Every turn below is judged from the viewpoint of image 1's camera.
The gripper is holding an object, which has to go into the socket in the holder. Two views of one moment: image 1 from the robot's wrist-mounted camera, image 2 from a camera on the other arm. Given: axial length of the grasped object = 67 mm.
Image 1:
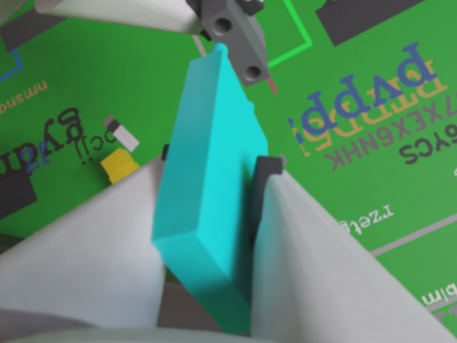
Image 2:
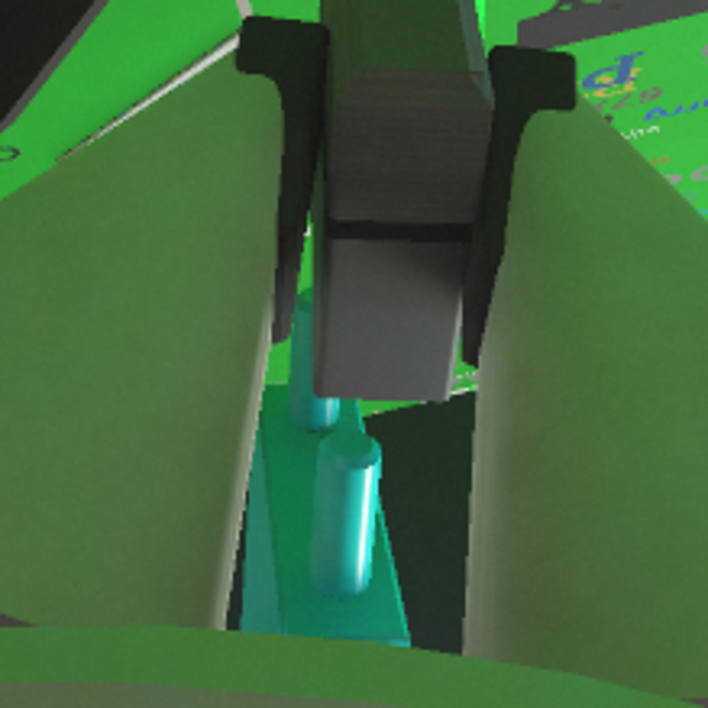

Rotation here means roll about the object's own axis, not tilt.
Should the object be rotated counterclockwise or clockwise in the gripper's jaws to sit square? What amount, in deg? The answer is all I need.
Clockwise, 30°

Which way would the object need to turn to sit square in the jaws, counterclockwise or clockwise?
Clockwise
